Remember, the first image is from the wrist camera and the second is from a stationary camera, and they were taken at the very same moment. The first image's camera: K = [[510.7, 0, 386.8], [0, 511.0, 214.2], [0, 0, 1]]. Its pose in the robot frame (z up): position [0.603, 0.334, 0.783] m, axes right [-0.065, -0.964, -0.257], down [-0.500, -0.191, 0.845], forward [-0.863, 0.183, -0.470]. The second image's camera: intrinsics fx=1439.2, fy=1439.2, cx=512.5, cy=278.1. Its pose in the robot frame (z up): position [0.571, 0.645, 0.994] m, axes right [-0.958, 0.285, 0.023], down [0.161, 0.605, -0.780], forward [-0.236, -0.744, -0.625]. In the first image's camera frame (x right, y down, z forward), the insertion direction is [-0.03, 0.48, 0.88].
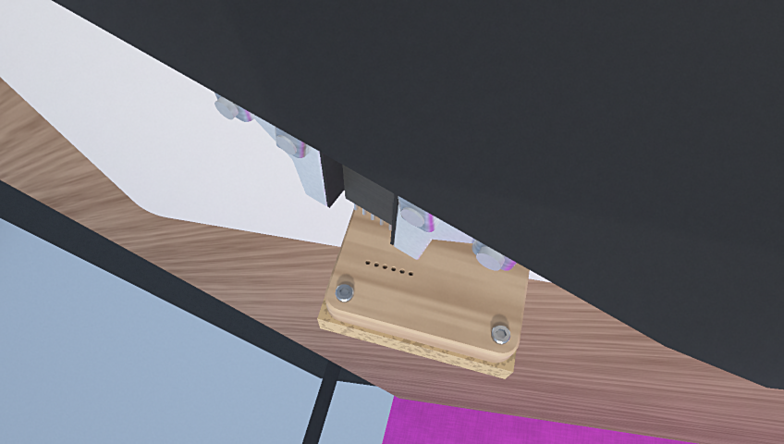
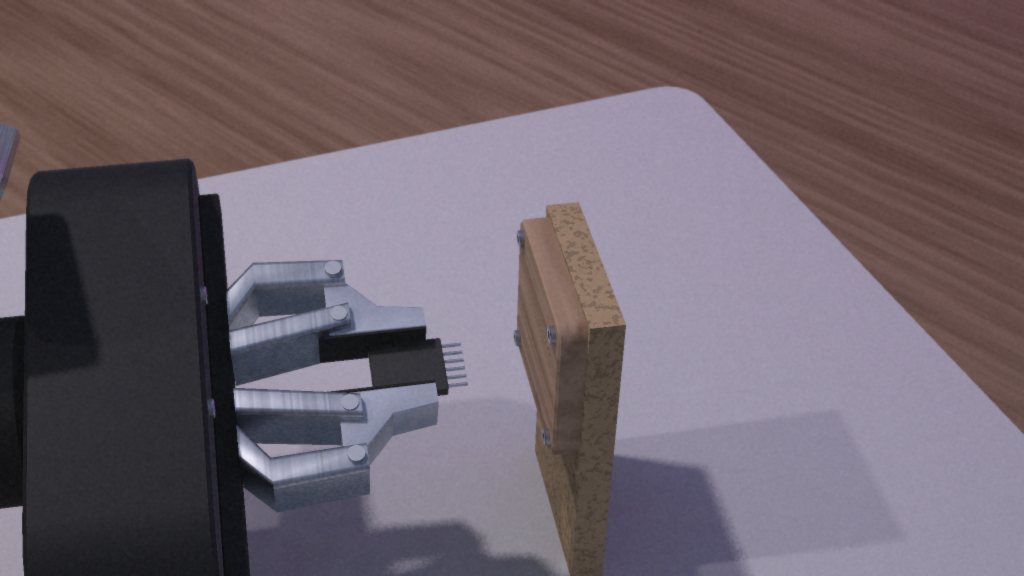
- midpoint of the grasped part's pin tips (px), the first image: (377,221)
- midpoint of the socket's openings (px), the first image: (389,267)
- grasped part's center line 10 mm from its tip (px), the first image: (378,200)
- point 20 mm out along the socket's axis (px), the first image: (392,236)
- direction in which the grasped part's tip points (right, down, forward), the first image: [-0.03, 0.48, 0.88]
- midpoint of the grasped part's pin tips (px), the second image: (464,363)
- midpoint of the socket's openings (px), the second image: (545,340)
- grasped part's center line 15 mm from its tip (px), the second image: (410,369)
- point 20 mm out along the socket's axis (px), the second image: (475,348)
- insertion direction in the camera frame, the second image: [0.98, -0.10, 0.16]
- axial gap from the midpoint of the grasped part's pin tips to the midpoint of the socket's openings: 23.8 mm
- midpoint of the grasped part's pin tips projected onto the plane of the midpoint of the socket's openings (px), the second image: (548,354)
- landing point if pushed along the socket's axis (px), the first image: (376,259)
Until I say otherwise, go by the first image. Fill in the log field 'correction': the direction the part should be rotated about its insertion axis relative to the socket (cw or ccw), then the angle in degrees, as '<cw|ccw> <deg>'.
ccw 17.7
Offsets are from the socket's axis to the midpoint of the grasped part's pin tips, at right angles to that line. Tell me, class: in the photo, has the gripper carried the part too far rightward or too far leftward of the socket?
It has carried it too far leftward.
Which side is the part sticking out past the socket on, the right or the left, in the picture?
left
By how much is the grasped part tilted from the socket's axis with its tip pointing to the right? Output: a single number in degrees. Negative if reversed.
0.0
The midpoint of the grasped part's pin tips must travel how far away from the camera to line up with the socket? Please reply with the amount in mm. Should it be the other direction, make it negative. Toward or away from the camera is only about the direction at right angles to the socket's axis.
-2.3
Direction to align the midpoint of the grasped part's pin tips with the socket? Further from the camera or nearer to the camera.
nearer
